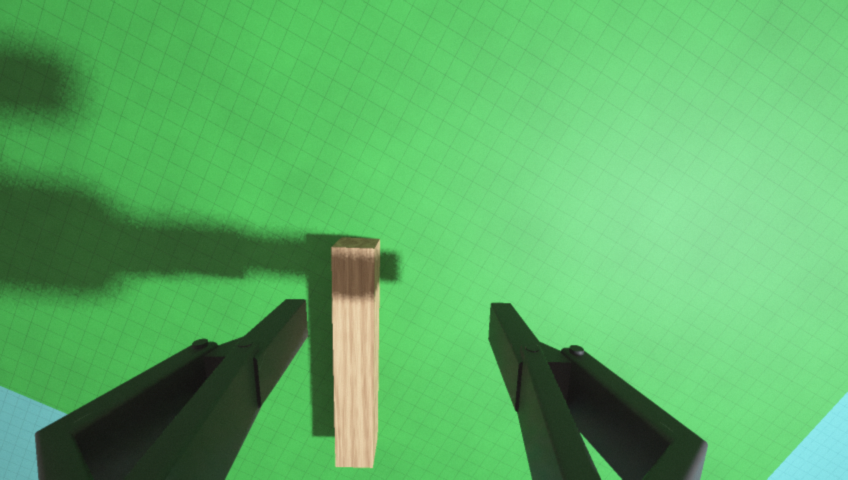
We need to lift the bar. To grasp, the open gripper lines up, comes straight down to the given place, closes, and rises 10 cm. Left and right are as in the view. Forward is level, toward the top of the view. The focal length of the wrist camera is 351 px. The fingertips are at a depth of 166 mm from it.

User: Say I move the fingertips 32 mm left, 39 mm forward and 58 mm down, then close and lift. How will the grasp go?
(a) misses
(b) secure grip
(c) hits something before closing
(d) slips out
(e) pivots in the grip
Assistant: a

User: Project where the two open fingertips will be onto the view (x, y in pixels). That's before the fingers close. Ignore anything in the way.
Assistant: (281, 217) and (422, 220)

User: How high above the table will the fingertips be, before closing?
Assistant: 9 mm
